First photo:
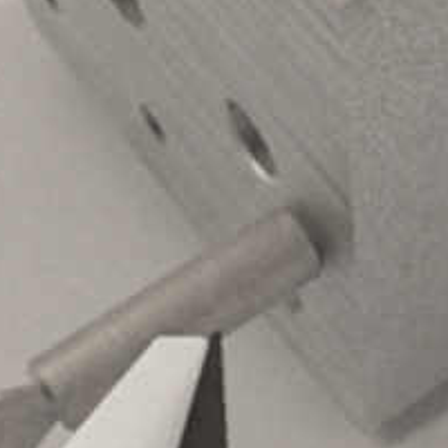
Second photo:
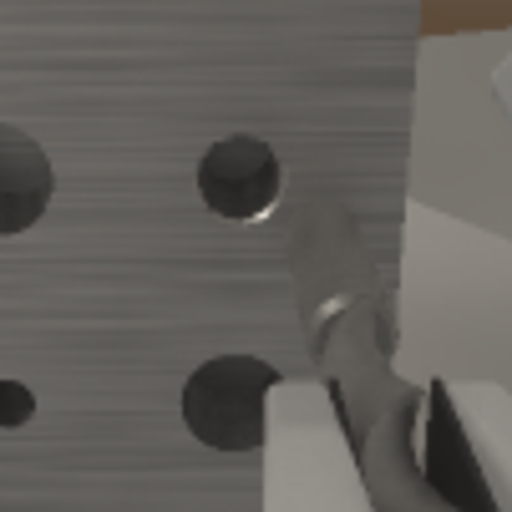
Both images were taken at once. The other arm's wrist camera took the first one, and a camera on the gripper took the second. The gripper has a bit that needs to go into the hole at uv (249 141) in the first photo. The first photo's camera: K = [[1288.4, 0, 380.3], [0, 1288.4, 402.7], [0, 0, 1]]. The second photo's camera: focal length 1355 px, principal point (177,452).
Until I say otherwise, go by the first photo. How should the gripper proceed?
Move the bit 13.8 mm toward the top of the picture and 0.9 mm nearer to the camera. Then guide it straight in.
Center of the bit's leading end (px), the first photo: (304,236)
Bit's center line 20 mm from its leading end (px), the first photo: (175,319)
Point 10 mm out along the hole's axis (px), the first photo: (183,181)
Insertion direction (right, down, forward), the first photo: [0.80, -0.55, 0.23]
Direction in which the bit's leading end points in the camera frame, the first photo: [0.80, -0.55, 0.22]
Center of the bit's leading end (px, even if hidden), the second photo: (320,235)
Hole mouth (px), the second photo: (239,180)
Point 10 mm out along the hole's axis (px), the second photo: (242,200)
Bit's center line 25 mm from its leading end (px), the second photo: (340,298)
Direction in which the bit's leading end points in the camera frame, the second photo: [0.00, -0.46, 0.89]
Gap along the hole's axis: 0.2 mm
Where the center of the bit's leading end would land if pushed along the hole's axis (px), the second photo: (320,234)
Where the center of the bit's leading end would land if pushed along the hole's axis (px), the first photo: (305,235)
